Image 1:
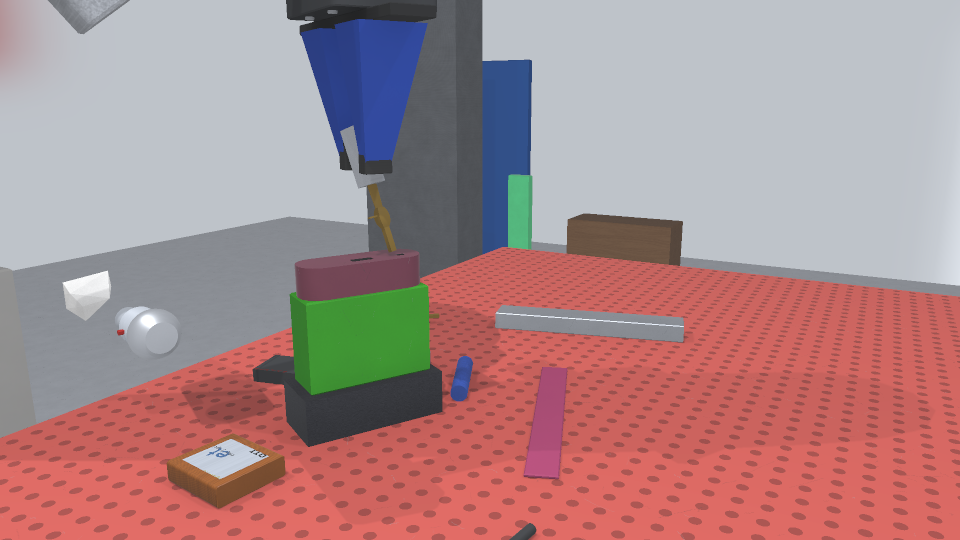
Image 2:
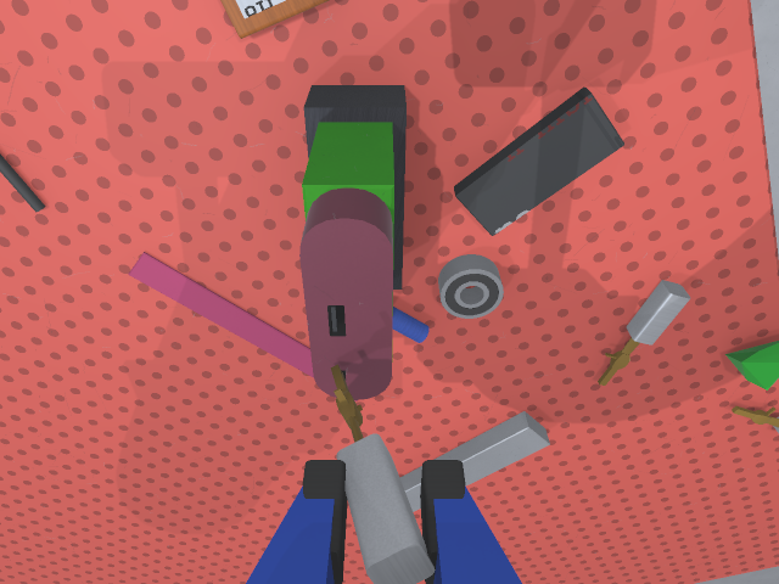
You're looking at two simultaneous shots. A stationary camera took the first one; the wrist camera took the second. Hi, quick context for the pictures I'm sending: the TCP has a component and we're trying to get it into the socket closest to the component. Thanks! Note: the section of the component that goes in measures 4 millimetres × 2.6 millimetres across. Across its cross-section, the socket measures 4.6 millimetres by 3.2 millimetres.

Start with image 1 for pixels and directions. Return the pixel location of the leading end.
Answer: (392, 251)
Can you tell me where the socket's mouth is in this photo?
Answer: (400, 254)
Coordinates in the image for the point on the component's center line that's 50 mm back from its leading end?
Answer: (365, 166)
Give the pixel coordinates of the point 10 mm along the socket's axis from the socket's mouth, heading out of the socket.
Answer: (399, 237)
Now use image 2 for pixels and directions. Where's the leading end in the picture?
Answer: (336, 370)
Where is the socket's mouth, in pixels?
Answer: (340, 375)
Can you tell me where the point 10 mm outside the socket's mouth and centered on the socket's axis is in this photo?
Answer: (338, 398)
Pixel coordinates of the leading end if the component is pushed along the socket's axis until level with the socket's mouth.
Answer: (337, 364)
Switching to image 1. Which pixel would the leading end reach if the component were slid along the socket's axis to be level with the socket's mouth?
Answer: (392, 255)
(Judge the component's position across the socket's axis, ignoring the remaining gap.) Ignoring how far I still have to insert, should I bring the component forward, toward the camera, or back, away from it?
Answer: I should bring it back.
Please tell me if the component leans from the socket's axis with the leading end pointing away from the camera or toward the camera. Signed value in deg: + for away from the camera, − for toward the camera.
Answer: -10
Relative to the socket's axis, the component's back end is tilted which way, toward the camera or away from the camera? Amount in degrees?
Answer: away, 10°
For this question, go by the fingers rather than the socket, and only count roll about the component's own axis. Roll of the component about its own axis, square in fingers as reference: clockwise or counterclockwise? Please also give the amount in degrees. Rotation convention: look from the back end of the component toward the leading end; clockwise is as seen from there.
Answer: Hard to tell from this view: probably between 16° counterclockwise and 48° counterclockwise. I'd look again from closer, or from another side.
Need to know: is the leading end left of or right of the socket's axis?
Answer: left
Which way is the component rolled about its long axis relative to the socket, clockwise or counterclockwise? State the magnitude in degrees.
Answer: Unclear from this view: somewhere between 4° counterclockwise and 37° counterclockwise. I'd look again from closer, or from another side.
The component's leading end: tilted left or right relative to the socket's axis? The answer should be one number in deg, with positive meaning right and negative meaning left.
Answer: 16
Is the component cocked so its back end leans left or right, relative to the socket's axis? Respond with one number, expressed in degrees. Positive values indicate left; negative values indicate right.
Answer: 16
